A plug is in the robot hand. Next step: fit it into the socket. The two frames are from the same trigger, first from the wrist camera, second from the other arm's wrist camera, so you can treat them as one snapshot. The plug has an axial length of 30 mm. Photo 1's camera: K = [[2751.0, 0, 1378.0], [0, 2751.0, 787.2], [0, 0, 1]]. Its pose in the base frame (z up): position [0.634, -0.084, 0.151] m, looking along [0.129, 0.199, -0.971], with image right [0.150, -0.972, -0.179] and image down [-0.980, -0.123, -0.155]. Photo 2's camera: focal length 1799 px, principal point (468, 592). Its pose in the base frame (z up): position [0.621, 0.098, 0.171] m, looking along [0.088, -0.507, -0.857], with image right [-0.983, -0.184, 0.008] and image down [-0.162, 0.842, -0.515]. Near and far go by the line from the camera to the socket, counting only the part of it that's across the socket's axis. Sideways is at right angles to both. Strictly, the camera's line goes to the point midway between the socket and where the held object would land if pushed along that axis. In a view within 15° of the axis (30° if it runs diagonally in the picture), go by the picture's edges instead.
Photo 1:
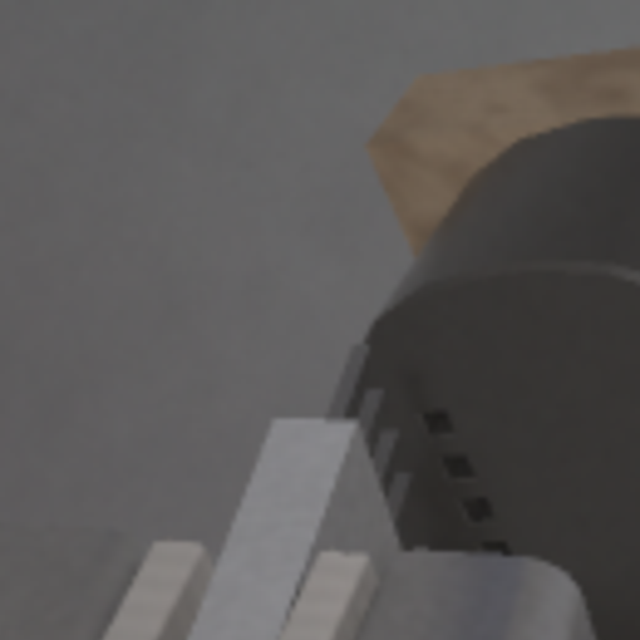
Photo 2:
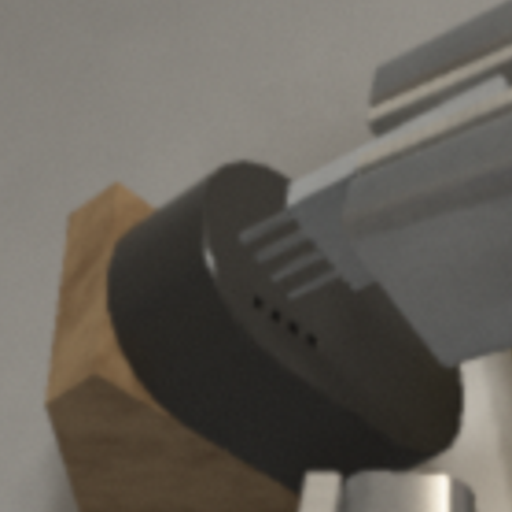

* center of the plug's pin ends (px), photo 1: (385, 416)
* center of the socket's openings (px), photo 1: (467, 490)
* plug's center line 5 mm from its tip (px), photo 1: (359, 489)
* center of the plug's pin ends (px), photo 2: (265, 267)
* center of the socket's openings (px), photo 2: (286, 322)
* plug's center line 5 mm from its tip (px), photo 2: (308, 245)
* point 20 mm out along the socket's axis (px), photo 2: (438, 232)
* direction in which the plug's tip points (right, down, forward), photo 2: [-0.85, 0.33, 0.41]
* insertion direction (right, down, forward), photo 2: [-0.77, 0.34, 0.54]
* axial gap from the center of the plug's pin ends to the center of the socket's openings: 4.0 mm
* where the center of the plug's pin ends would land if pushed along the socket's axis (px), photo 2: (236, 285)
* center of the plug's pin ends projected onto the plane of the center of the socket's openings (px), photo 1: (415, 368)

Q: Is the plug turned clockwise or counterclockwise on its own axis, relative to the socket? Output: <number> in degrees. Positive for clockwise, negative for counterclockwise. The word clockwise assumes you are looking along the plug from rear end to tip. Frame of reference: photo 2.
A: 10.9

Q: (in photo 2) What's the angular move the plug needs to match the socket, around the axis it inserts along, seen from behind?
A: 10.9 degrees counterclockwise

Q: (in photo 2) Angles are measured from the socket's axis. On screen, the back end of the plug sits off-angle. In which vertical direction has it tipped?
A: Down

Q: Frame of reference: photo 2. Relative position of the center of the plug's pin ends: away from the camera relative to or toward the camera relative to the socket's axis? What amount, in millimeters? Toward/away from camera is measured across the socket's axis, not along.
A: toward, 4.2 mm

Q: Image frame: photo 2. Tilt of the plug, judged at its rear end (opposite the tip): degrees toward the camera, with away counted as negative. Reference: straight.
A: -8.0°

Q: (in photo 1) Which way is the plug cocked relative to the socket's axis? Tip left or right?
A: left

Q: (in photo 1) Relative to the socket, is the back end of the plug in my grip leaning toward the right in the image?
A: Yes
